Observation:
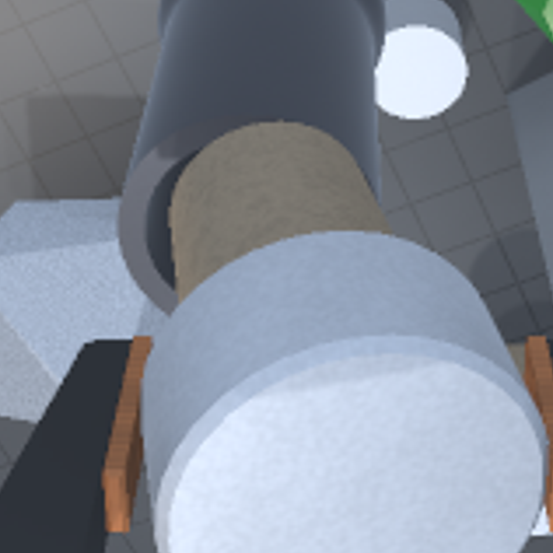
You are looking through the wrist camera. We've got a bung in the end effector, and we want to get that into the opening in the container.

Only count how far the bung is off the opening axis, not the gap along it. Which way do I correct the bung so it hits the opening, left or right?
left
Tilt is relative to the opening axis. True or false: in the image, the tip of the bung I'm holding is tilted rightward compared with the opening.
False
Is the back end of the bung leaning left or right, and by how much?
Right, 12°
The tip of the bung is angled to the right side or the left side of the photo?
It is angled to the left side.
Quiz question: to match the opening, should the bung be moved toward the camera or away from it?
Away from it
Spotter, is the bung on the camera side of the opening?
Yes
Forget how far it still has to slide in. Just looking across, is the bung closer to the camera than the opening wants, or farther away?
closer
